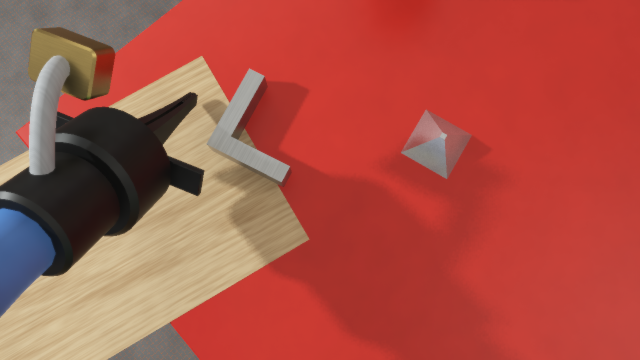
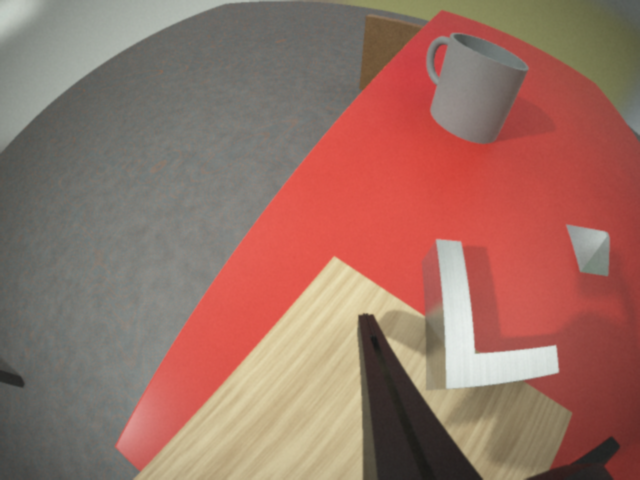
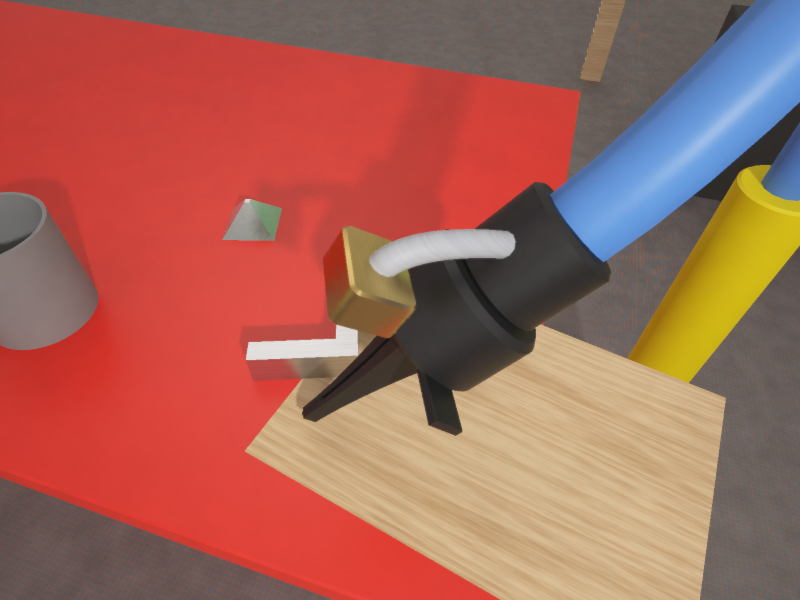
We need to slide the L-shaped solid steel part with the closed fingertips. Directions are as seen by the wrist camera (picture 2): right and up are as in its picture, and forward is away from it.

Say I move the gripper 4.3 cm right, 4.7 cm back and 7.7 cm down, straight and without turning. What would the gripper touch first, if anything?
Nothing

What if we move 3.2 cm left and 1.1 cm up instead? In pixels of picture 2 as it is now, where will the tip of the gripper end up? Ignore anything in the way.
[303, 303]

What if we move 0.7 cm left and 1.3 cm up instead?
[351, 298]
